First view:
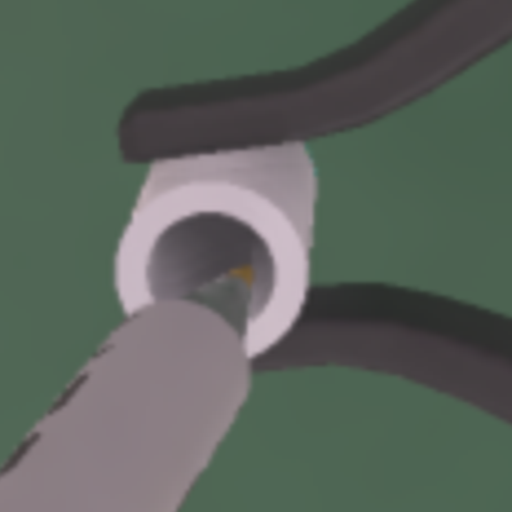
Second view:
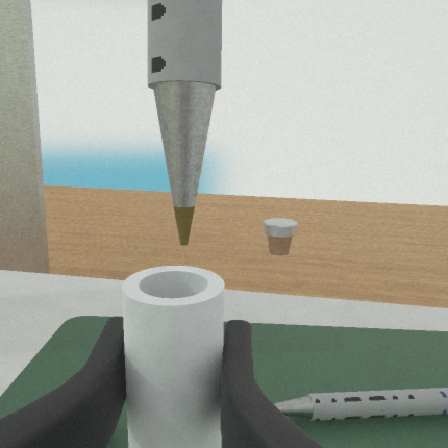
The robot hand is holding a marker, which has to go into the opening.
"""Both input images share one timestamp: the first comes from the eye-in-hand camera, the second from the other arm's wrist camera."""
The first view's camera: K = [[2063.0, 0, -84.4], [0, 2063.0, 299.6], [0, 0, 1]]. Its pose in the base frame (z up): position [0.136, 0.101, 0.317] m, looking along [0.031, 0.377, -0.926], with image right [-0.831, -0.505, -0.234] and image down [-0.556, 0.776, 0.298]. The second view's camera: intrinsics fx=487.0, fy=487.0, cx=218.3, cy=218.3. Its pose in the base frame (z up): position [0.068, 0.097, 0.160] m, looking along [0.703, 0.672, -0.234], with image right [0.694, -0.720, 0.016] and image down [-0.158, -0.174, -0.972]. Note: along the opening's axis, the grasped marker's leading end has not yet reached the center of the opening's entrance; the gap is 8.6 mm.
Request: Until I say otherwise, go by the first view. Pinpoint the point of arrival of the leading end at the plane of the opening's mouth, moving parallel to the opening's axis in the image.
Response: (252, 245)
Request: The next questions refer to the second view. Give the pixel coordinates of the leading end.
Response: (183, 245)
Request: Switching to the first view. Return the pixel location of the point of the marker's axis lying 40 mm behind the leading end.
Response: (127, 439)
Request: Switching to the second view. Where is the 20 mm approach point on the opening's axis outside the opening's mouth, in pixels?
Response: (172, 171)
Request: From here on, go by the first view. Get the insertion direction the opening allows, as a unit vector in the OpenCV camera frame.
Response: [0.20, -0.30, 0.93]
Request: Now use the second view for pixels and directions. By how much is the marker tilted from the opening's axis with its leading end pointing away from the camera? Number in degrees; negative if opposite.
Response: -9
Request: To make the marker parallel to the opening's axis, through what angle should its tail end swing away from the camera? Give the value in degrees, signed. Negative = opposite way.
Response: -9
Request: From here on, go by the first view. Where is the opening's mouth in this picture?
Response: (210, 274)
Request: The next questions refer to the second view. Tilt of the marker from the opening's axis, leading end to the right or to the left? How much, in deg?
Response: left, 1°
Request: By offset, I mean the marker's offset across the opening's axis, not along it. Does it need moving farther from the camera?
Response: Yes.
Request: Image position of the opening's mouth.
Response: (173, 283)
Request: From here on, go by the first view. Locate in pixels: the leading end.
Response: (247, 271)
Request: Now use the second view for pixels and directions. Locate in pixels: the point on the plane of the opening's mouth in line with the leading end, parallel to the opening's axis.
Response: (184, 294)
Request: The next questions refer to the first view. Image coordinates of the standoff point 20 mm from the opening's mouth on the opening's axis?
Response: (194, 340)
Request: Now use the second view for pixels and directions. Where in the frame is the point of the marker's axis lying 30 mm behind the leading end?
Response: (184, 55)
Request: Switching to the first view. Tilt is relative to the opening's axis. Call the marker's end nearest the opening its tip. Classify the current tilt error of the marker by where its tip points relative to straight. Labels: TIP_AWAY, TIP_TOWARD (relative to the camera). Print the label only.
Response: TIP_TOWARD
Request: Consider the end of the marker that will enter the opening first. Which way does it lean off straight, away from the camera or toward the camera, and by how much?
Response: Toward the camera, 4°
